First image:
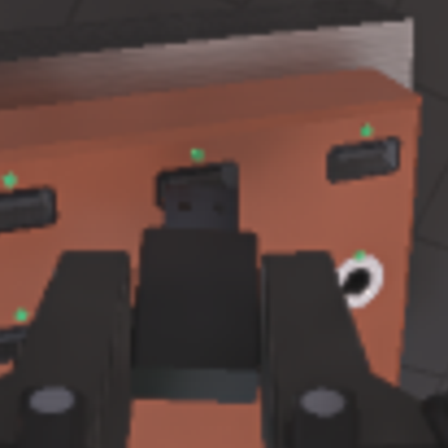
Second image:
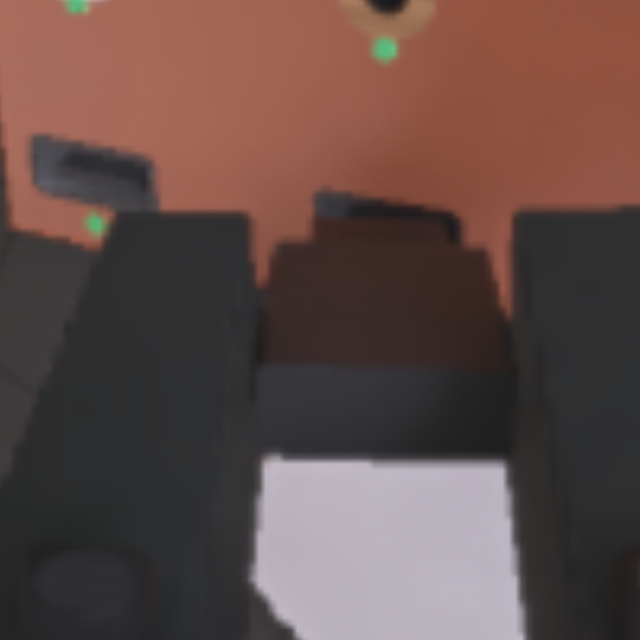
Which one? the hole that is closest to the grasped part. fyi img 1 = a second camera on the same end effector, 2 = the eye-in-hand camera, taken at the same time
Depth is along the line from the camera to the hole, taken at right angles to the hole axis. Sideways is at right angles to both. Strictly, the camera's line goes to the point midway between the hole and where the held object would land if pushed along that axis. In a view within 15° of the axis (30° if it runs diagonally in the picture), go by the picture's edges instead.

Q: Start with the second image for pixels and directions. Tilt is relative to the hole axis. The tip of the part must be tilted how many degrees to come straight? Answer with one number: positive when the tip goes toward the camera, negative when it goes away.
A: +23.4°
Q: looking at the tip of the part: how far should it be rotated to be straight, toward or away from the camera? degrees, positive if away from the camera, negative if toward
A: -23.4°
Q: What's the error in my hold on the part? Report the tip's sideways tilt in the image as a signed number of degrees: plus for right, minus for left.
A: -10.1°
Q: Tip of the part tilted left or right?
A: Left
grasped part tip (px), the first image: (202, 195)
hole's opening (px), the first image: (197, 185)
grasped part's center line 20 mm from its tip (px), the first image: (198, 281)
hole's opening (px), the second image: (387, 233)
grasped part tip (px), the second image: (377, 240)
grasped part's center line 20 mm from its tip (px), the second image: (381, 314)
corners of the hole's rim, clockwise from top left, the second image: (321, 197), (453, 220), (453, 269), (322, 245)
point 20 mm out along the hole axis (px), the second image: (303, 352)
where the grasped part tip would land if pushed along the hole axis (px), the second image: (387, 226)
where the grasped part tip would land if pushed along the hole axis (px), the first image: (196, 189)
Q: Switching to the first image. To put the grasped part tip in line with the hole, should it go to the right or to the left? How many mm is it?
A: 0.5 mm right
